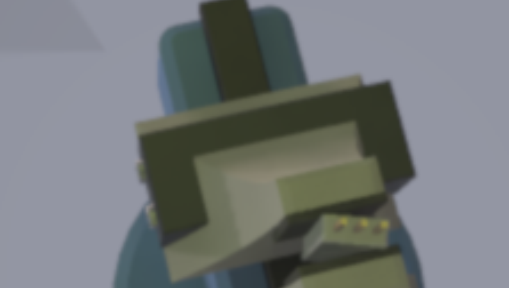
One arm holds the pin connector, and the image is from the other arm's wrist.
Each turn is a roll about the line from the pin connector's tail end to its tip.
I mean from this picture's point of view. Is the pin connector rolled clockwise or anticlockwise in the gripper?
clockwise
